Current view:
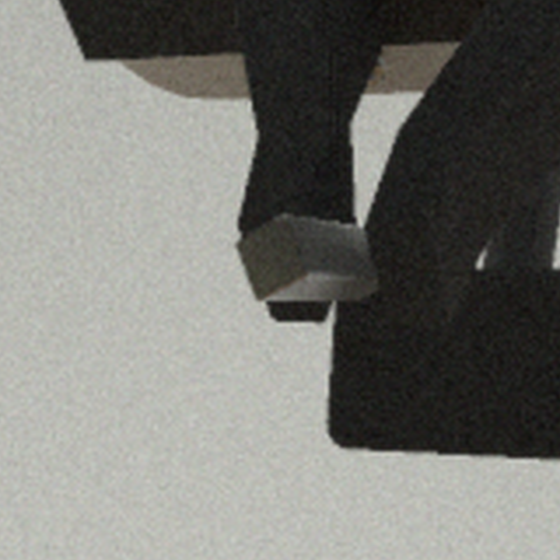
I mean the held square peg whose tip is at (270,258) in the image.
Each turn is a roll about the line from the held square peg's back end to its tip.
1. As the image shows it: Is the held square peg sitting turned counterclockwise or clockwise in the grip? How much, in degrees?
26° counterclockwise
